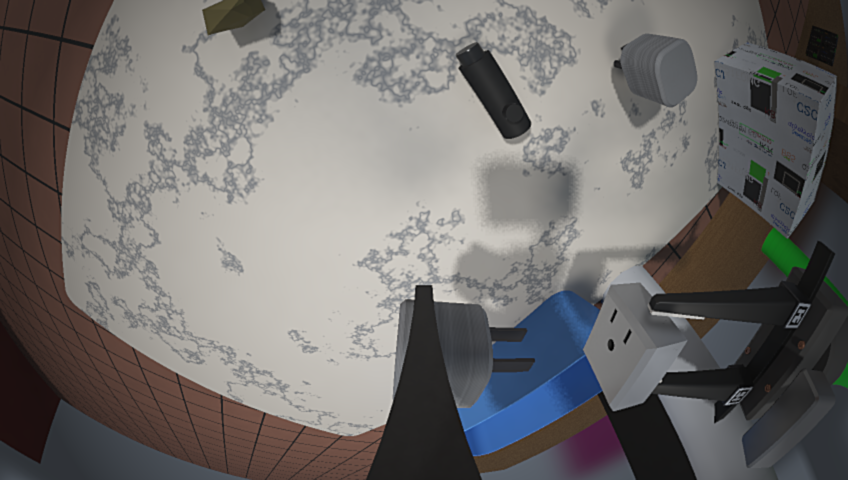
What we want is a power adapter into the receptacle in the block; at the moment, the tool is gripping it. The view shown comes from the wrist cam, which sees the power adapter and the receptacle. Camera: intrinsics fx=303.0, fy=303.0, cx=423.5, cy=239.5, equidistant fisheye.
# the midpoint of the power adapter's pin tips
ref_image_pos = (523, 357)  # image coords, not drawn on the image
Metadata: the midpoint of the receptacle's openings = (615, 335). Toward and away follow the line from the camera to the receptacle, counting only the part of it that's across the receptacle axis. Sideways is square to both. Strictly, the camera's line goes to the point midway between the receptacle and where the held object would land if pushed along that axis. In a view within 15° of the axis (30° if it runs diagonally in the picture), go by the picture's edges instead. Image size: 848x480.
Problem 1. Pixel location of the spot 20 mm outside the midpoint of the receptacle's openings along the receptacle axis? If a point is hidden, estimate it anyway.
(575, 340)
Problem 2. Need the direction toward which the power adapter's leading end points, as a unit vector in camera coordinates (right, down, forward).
[0.99, 0.09, 0.05]
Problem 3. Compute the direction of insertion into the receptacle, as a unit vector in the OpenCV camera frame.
[1.00, 0.00, 0.00]
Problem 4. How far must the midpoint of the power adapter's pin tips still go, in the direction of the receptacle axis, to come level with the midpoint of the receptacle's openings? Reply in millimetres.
43.6 mm
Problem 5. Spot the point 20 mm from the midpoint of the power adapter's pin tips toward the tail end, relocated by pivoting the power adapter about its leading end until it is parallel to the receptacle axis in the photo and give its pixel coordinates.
(468, 360)
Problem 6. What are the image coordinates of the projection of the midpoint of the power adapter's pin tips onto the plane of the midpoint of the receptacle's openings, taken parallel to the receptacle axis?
(621, 344)
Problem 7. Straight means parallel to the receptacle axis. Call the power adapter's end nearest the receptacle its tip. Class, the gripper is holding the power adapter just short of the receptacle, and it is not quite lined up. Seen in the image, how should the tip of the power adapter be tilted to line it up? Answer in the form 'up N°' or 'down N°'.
up 3.9°
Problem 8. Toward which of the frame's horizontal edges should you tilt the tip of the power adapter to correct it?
Toward the top edge
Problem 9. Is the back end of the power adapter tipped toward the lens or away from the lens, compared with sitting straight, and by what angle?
Toward the lens, 4.8°
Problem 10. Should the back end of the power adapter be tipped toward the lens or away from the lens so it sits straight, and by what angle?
Away from the lens, 4.8°
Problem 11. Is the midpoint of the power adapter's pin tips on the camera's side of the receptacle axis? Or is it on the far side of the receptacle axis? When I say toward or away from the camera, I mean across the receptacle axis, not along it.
camera's side
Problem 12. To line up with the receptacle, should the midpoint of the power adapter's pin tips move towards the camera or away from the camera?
away
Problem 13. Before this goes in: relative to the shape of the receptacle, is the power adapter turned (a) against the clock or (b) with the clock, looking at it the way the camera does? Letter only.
b
